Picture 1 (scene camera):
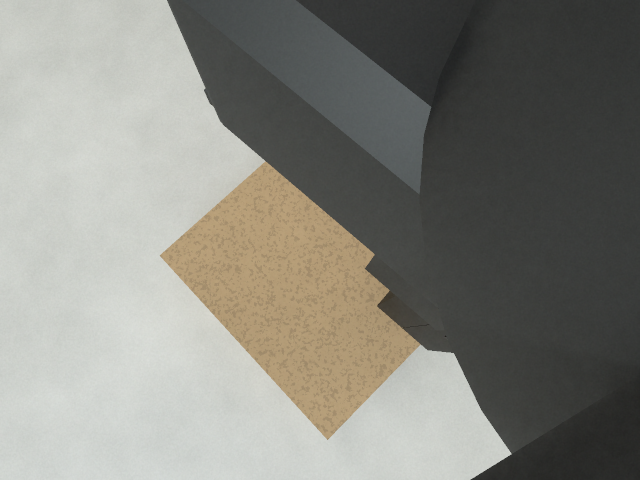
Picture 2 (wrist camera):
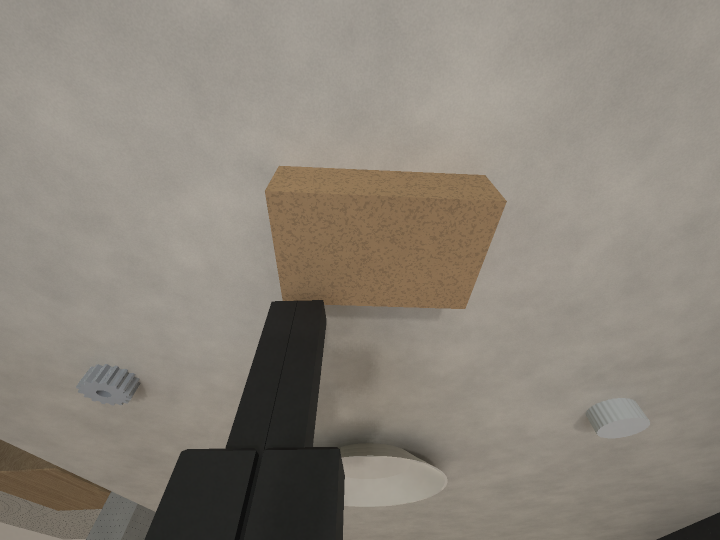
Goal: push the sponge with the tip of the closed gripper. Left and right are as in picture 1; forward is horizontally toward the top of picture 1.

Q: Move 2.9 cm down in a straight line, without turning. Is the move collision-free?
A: No
